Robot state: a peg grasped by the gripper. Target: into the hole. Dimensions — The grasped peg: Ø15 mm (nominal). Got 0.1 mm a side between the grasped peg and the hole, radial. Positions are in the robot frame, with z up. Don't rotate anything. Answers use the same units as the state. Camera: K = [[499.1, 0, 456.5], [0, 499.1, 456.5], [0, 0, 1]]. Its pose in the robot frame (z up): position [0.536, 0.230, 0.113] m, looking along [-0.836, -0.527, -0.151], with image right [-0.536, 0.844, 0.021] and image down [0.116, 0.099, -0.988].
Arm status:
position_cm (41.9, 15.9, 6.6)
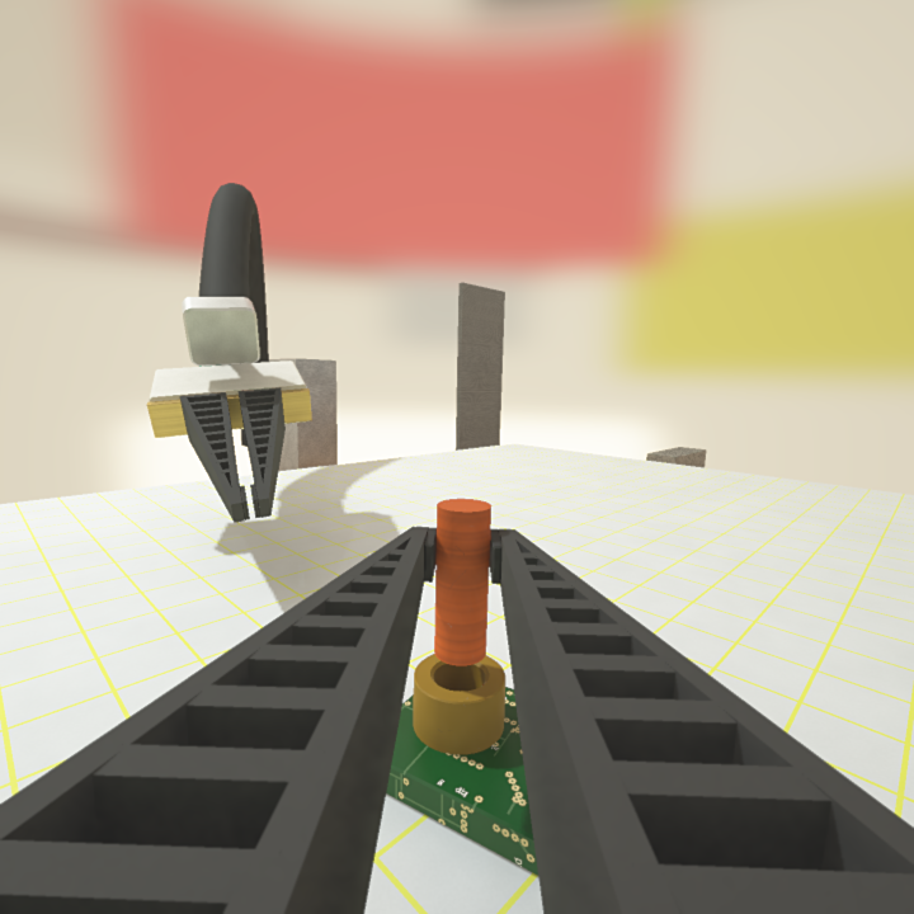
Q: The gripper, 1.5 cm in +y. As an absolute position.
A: (41.9, 17.4, 6.6)

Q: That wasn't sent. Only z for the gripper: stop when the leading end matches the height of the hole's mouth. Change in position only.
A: (0.0, 0.0, -0.7)
